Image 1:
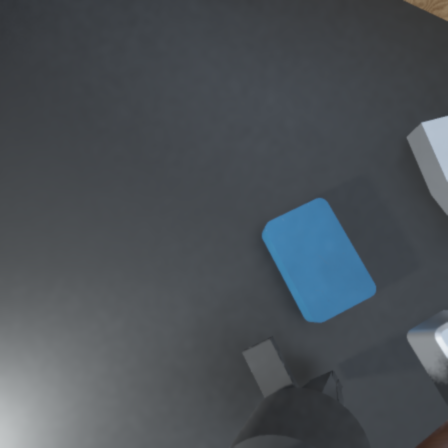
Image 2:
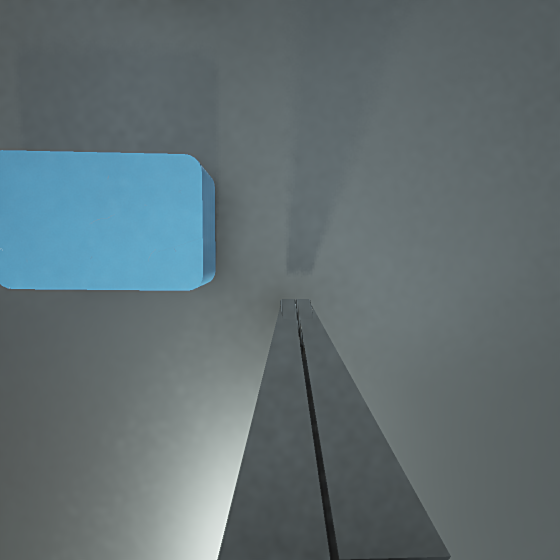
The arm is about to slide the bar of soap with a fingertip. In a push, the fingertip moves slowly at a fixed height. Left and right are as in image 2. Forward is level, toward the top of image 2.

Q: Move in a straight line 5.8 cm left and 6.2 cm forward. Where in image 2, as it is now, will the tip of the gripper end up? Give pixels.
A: [165, 180]

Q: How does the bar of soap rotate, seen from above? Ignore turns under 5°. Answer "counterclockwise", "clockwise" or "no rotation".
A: counterclockwise

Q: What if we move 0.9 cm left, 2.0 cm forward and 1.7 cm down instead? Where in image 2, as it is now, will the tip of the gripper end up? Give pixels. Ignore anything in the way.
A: [276, 271]

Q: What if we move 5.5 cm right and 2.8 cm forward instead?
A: [411, 257]
